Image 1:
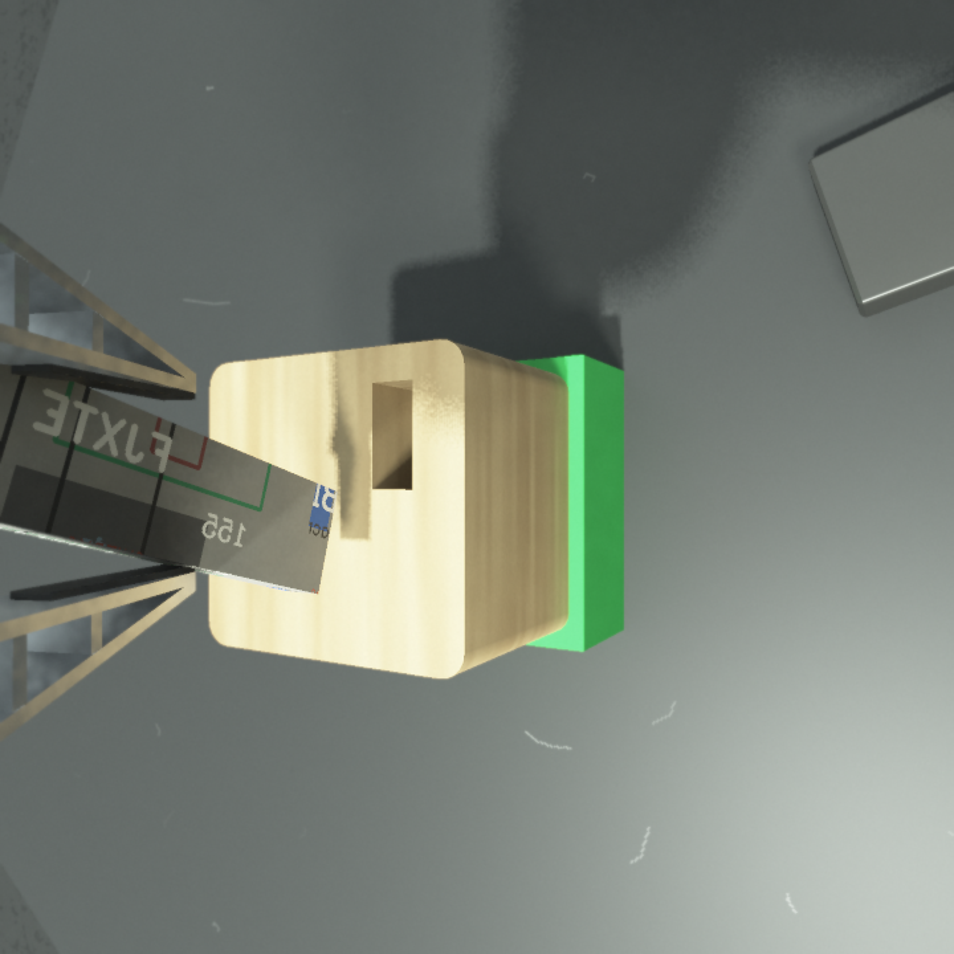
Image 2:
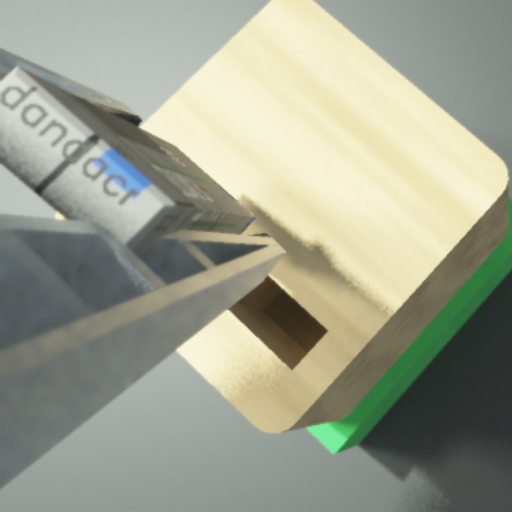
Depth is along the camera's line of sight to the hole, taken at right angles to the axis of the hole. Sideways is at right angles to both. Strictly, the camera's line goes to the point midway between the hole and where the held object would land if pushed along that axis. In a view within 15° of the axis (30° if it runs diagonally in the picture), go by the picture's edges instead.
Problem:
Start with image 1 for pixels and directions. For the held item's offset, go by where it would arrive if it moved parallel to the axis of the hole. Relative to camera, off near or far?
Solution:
Far
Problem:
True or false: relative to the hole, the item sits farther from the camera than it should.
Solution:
True
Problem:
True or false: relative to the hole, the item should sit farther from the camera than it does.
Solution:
False
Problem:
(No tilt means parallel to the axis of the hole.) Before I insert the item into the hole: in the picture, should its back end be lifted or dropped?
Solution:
Dropped
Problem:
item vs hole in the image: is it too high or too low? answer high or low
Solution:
low
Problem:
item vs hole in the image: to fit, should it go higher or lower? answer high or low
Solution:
high
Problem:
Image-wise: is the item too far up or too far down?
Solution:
Too far down
